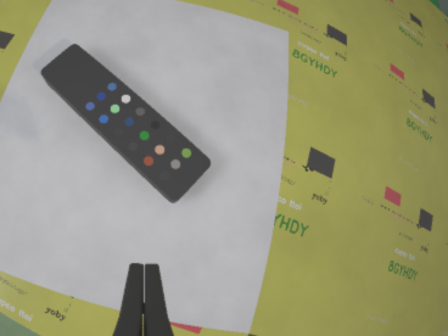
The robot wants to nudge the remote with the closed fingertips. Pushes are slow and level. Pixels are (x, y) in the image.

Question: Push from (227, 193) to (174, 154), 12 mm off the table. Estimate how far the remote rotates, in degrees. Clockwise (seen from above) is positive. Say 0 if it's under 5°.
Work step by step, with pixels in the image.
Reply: In the image, it goes mostly left.
The center of mass is at (119, 116).
The push's line passes through the center of mass.
Pushing left, through the center of mass, slides it with almost no turn.
Answer: 0
